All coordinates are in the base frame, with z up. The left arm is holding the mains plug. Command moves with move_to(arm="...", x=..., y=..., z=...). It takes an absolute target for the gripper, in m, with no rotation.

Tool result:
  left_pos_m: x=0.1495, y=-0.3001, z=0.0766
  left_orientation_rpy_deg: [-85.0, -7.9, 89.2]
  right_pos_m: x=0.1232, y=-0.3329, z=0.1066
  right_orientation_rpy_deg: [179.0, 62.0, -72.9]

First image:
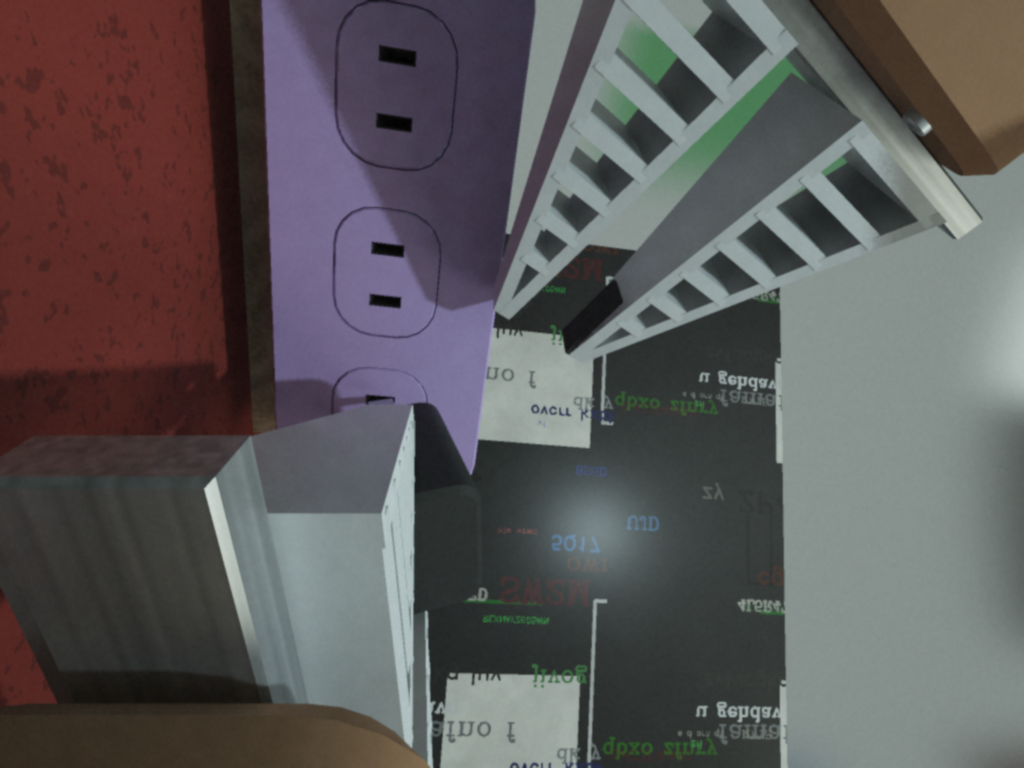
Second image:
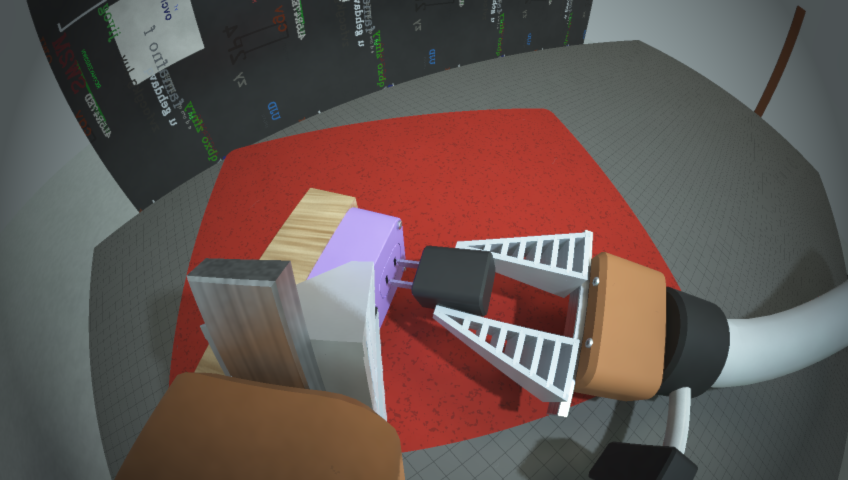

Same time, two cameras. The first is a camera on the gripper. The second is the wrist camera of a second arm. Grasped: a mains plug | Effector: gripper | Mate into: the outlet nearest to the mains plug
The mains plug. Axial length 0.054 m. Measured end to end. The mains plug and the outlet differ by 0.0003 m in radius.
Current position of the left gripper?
x=0.1495, y=-0.3001, z=0.0766
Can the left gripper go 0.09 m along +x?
move_to(arm="left", x=0.2395, y=-0.3001, z=0.0766)
